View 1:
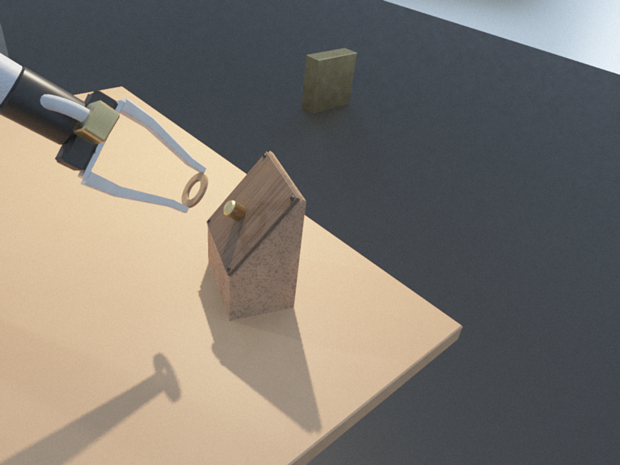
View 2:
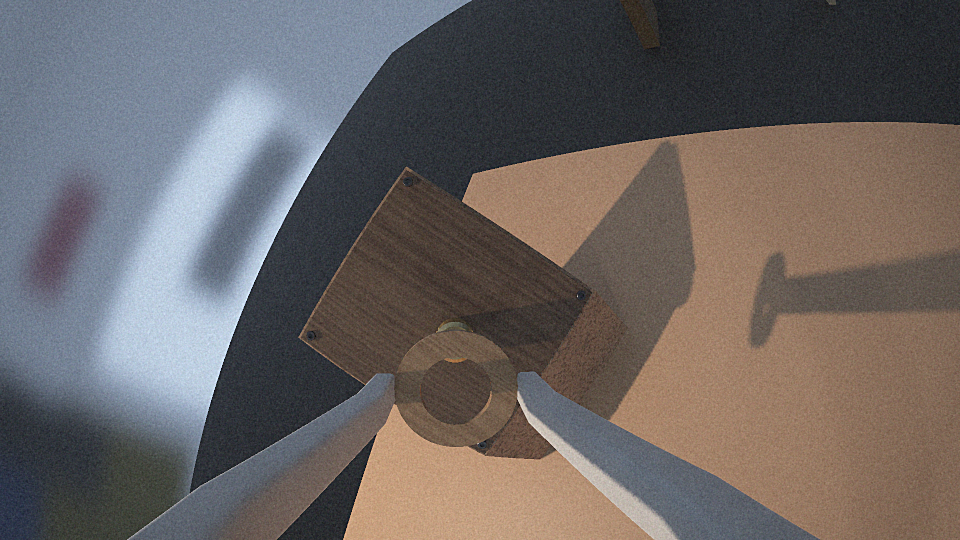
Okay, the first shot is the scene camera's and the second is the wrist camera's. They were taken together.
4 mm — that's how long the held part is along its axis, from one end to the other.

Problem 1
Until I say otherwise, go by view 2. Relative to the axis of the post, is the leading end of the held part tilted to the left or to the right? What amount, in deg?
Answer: 1° left
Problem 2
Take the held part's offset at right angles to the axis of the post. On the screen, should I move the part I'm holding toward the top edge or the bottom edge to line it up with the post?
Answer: top
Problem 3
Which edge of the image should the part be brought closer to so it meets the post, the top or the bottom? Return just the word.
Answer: top
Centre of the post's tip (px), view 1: (228, 206)
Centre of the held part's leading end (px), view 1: (196, 191)
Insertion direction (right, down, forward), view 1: [0.65, 0.40, 0.65]
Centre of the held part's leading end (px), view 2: (455, 388)
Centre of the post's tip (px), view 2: (455, 343)
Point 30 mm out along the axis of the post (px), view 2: (455, 355)
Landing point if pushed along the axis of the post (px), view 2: (455, 363)
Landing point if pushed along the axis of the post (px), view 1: (223, 206)
